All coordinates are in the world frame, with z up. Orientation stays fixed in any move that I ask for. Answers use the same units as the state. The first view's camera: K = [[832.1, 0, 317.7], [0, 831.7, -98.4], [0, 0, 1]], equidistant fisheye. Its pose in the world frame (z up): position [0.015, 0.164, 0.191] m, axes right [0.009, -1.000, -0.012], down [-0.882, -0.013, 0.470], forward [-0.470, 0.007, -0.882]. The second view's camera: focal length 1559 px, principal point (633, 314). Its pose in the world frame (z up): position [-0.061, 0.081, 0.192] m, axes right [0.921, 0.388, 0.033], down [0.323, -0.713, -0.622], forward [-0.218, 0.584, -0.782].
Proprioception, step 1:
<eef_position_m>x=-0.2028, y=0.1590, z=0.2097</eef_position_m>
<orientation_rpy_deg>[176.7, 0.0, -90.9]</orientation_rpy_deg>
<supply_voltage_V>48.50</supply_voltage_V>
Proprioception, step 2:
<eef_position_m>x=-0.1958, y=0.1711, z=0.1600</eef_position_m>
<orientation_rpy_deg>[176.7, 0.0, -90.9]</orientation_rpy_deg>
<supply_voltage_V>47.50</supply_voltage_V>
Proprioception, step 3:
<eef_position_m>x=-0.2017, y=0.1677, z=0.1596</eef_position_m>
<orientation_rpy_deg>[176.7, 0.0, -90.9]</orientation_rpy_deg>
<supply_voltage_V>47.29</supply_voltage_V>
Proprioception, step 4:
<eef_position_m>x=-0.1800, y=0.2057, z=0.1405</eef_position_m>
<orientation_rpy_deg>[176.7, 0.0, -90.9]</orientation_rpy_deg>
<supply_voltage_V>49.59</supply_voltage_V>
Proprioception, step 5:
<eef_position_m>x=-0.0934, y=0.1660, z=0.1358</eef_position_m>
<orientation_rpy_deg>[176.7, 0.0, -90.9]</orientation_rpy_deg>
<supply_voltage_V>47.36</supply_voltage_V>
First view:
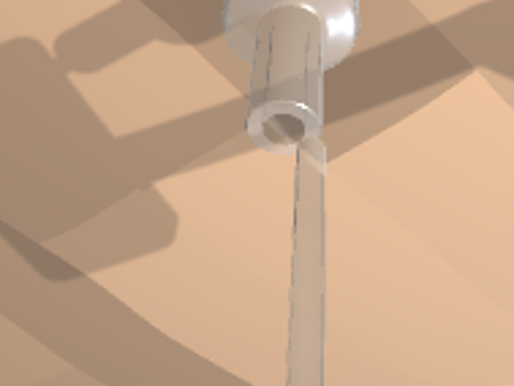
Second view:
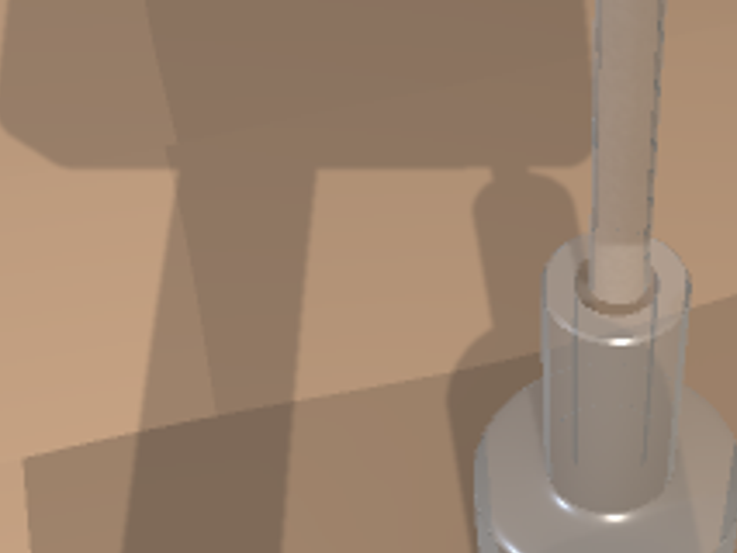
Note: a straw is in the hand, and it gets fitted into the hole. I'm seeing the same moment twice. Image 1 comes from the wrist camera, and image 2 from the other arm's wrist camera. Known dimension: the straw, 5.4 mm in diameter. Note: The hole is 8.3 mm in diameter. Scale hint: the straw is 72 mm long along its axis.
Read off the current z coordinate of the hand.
0.1358 m
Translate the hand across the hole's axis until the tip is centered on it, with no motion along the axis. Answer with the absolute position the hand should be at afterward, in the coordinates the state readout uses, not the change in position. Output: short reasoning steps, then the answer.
Now at x=-0.0934, y=0.1660, z=0.1358
Move by x=-0.0024, y=0.0054, z=0.0000
x: -0.0934 - 0.0024 = -0.0958
y: 0.1660 + 0.0054 = 0.1714
z: 0.1358 + 0.0000 = 0.1358
Final answer: x=-0.0958, y=0.1714, z=0.1358
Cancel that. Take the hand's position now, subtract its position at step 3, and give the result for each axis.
x=0.1083, y=-0.0017, z=-0.0238
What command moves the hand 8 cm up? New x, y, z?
x=-0.0934, y=0.1660, z=0.2158
